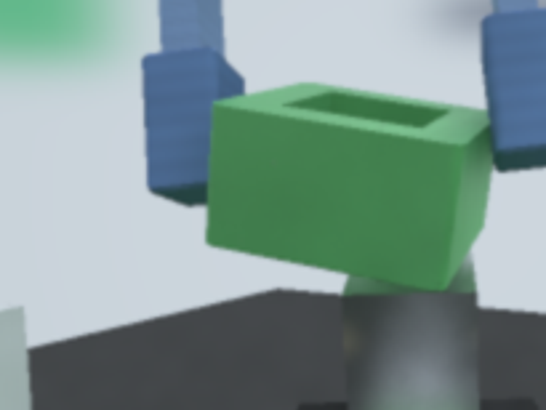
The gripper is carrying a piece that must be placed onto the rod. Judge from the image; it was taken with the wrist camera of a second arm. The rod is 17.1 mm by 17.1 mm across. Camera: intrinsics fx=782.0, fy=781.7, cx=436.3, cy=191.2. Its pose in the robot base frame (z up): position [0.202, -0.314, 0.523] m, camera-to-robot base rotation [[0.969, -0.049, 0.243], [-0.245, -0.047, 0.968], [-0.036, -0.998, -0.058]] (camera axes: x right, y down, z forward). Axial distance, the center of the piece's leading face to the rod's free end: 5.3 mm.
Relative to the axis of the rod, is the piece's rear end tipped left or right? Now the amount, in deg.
right, 9 degrees
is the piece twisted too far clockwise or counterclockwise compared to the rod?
clockwise
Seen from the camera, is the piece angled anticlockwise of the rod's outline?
No
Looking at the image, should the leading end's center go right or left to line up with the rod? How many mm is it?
right, 6.9 mm
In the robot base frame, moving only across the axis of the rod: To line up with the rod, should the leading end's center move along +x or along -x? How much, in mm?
+x, 6.8 mm
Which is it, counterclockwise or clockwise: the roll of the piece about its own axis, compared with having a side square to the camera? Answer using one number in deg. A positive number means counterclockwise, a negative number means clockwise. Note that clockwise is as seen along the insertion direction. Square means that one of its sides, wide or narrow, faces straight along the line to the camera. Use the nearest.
-16
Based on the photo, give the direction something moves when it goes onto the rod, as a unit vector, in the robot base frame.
[0.03, 0.18, -0.98]
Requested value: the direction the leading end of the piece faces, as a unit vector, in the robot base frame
[-0.11, 0.23, -0.97]
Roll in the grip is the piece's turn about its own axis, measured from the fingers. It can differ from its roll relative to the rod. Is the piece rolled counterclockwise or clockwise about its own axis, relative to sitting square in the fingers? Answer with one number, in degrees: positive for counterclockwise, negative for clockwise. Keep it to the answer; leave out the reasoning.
-13
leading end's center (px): (358, 234)
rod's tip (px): (411, 270)
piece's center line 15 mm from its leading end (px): (370, 124)
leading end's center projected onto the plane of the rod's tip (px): (360, 272)
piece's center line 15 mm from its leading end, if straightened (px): (352, 123)
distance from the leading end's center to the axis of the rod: 6.9 mm
